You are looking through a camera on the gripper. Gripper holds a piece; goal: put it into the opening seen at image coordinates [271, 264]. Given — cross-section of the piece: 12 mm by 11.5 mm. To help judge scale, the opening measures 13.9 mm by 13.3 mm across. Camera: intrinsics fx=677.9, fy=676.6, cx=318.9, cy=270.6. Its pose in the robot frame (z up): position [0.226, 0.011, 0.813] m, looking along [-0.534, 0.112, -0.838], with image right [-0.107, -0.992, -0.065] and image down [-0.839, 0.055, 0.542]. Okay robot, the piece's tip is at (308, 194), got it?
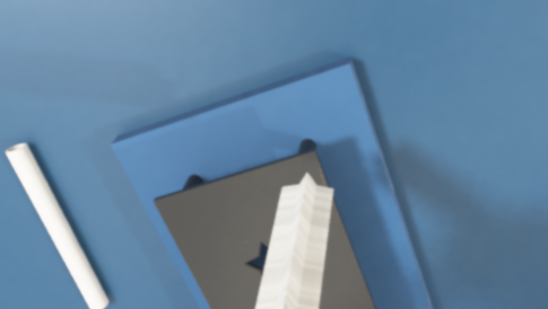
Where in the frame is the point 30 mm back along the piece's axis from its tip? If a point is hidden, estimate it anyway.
(293, 280)

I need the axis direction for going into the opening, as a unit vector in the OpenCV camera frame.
[0.07, -0.54, 0.84]

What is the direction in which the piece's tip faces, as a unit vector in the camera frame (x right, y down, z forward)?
[0.09, -0.67, 0.74]

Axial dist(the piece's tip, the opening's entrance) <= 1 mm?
no

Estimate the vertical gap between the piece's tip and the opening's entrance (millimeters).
17.1 mm

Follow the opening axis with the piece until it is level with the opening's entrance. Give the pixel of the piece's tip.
(313, 165)

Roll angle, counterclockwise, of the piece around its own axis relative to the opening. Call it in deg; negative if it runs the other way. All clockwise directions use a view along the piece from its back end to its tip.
-19

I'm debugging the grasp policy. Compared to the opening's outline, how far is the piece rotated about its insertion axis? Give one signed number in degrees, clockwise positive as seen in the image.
19°

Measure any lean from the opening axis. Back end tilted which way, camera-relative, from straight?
Away from the camera.

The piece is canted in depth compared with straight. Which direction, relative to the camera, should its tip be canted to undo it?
Away from the camera

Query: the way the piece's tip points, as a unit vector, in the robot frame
[0.15, -0.04, -0.99]

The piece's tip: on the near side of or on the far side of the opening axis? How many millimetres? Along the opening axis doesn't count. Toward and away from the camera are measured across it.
near side, 32.6 mm

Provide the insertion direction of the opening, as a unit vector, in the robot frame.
[0.00, 0.00, -1.00]

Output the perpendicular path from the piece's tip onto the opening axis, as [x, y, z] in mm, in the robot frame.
[-29.3, 15.4, 0.0]
